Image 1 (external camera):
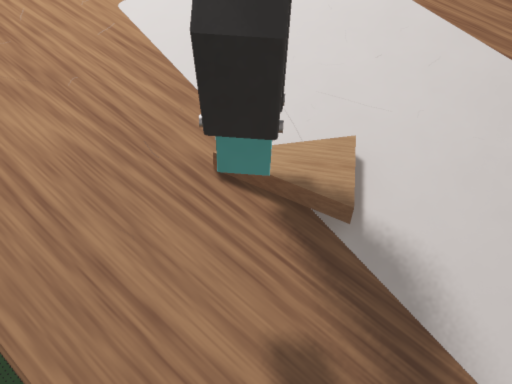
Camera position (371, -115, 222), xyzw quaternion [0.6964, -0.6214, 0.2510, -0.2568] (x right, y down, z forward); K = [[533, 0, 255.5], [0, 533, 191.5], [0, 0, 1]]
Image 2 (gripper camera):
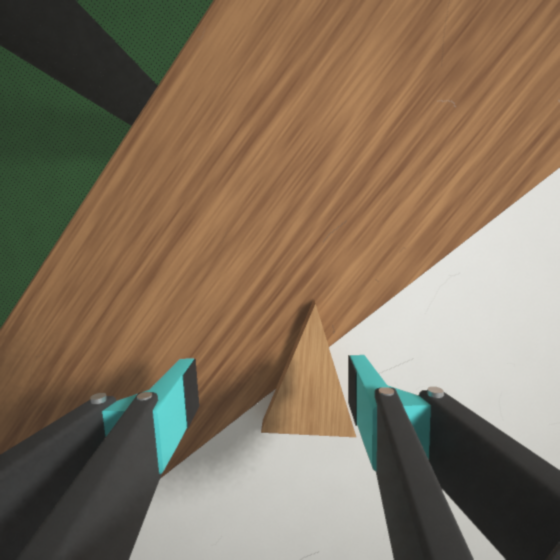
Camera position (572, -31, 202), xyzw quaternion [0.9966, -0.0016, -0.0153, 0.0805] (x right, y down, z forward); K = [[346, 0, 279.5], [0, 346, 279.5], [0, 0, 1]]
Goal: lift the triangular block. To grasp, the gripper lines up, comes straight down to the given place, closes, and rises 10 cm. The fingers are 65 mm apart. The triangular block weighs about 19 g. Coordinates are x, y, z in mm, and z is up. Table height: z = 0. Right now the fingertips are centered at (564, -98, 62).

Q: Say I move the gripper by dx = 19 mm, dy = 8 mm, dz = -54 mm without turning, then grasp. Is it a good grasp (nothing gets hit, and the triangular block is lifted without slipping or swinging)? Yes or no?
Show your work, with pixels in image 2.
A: Open fingertips: (253, 328) and (366, 325)
Their height above the table: 9 mm
Way in: clear.
The fingers overlap it by 5 mm from their tips.
Width at the pads: 17 mm
Once gripped, the pads press on it about 20° from head-on.
Weight: about 19 g
Center of mass: (310, 387), 37 mm horizontally from the middle of where it's gripped
The pads can hold that.
Answer: Yes
